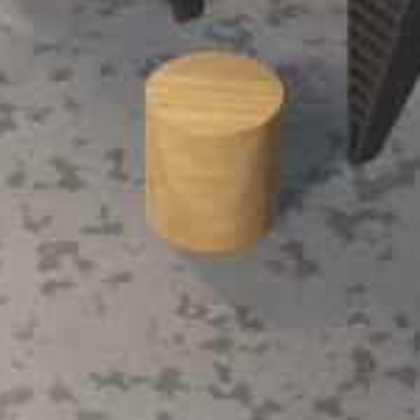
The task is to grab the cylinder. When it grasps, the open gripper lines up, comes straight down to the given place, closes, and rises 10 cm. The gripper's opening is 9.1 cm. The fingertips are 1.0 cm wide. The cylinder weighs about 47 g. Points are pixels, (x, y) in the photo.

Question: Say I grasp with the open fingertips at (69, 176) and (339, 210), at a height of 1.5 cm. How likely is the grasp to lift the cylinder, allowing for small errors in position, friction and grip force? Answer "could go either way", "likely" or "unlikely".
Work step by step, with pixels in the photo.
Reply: Way in: clear.
The fingers overlap it by 3.5 cm from their tips.
Width at the pads: 4.2 cm
Once gripped, the pads press on it about 15° from head-on.
Weight: about 47 g
Center of mass: (212, 152), 1.0 cm horizontally from the middle of where it's gripped
The pads can hold that.
Answer: likely
